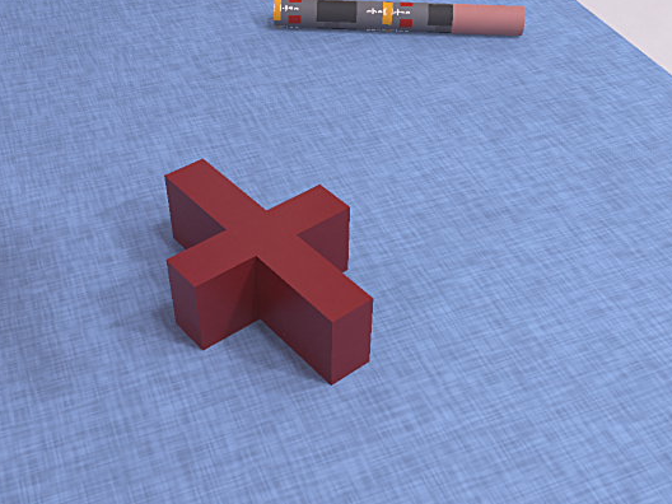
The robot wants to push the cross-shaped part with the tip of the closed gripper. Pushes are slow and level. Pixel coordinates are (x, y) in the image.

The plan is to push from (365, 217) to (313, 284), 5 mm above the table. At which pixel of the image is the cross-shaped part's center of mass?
(263, 265)

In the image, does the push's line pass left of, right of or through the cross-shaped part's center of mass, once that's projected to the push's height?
Right of it

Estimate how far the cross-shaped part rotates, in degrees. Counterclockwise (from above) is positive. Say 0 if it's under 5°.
-15
